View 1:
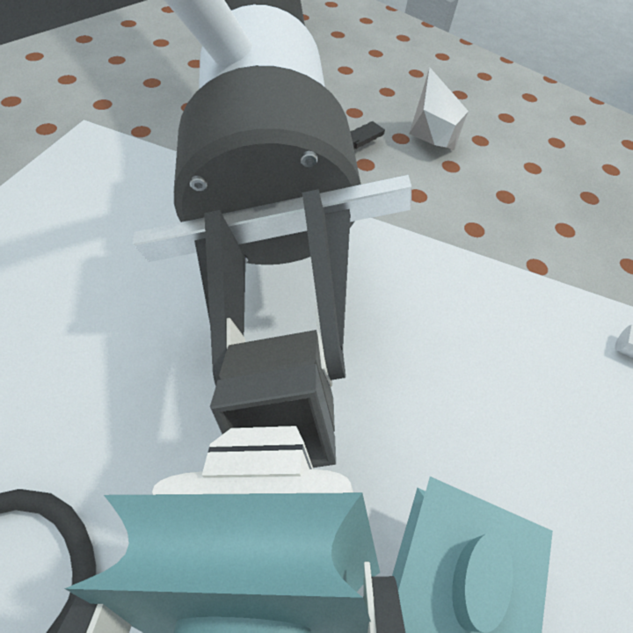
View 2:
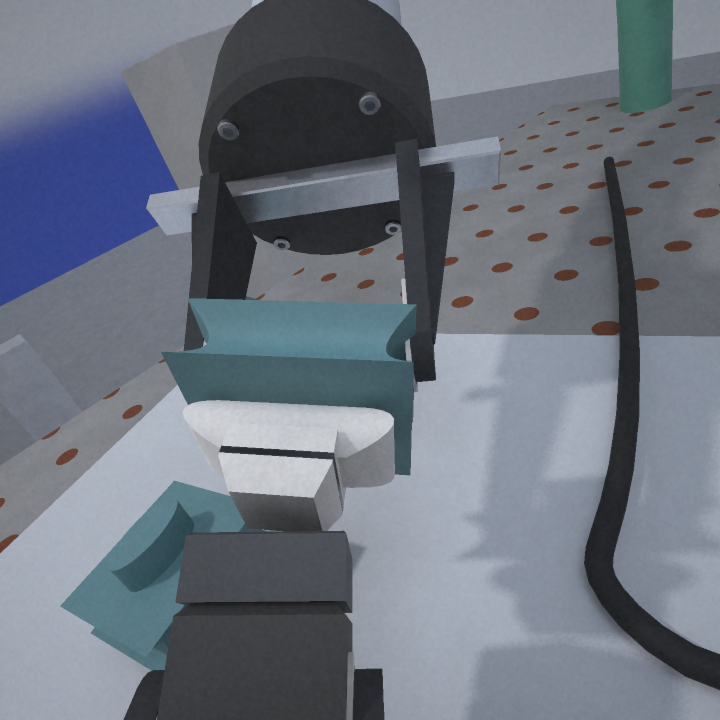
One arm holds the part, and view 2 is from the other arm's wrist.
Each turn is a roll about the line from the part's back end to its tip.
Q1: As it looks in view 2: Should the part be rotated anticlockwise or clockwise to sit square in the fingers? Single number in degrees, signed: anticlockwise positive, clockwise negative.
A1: 7.4
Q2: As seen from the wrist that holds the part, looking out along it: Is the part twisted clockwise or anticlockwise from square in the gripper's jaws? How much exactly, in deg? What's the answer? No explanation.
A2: anticlockwise, 7.4°
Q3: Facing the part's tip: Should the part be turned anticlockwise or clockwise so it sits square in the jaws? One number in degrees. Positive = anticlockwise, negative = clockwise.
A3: 7.4
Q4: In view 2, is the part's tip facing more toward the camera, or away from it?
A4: toward
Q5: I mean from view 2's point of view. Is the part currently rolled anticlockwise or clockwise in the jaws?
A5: clockwise
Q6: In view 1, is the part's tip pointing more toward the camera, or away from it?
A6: away
